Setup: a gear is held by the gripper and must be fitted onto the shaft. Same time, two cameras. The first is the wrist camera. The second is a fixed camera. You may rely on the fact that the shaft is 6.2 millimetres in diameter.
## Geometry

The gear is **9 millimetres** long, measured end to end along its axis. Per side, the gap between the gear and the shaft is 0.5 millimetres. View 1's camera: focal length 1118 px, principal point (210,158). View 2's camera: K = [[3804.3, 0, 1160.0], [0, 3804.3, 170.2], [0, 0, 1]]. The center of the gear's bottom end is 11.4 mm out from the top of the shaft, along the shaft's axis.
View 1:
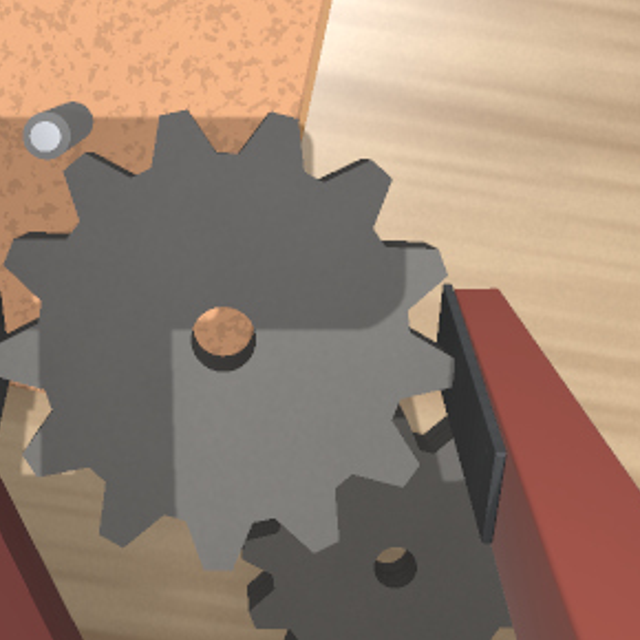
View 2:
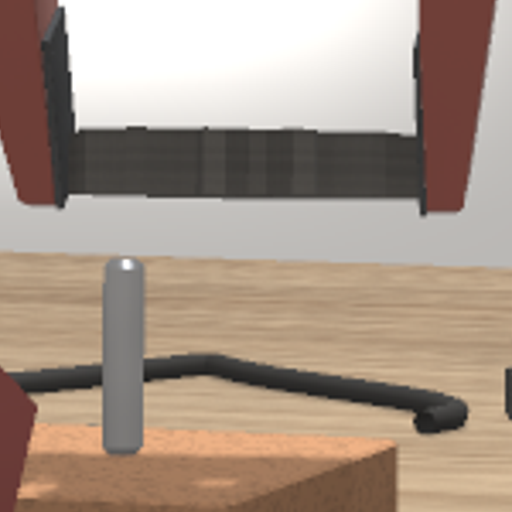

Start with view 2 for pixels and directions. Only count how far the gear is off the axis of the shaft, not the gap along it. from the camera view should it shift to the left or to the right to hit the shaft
to the left

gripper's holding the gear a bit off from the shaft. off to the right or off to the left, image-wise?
to the right

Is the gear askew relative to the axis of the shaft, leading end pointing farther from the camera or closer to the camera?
Closer

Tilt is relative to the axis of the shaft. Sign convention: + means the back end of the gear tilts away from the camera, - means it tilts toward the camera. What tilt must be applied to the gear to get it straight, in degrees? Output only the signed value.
-5

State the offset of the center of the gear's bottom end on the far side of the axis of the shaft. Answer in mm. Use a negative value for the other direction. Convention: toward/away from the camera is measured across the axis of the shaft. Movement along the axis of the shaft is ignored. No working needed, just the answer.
-25.7

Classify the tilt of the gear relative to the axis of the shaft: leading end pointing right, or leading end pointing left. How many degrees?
0 deg

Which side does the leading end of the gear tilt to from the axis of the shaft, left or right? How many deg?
0 deg

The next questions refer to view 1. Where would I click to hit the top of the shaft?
(45,136)

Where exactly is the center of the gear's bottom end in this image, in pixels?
(223,325)

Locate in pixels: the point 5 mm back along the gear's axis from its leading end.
(223,332)

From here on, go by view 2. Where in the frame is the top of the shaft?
(124,258)

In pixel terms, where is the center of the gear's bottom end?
(249,196)

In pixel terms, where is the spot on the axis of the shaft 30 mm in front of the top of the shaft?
(125,64)

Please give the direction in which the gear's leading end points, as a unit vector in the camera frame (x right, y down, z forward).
[-0.01, 1.00, -0.03]

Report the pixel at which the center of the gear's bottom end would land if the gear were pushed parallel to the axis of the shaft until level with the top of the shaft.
(248,273)

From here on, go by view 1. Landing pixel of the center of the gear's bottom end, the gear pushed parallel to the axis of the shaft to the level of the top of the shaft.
(222,304)
